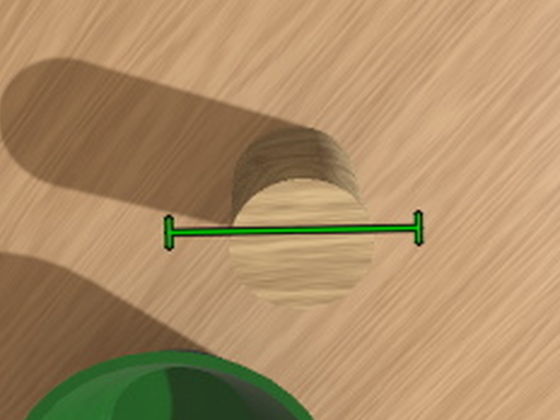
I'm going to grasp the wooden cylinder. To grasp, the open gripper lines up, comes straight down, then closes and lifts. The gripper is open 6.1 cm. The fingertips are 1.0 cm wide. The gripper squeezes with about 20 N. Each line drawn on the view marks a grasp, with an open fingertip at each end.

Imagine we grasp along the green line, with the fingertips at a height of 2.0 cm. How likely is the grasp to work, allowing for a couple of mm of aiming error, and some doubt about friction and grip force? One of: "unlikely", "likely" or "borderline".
likely
